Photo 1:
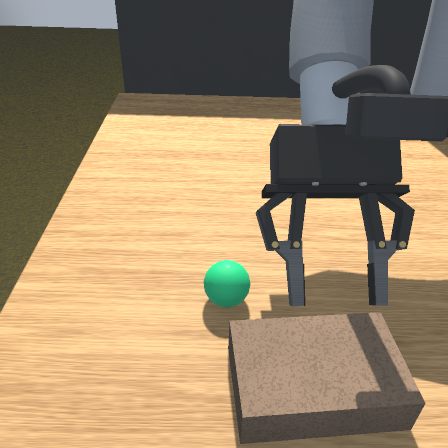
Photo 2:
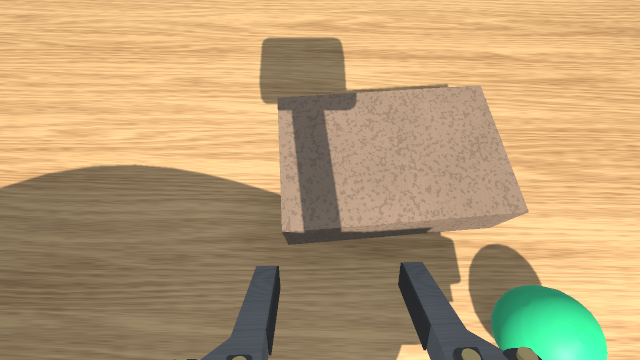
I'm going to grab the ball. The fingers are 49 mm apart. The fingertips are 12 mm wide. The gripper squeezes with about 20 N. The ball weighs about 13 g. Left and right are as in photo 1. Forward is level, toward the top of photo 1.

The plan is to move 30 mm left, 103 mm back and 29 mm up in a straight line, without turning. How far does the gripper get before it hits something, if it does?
About 13 mm
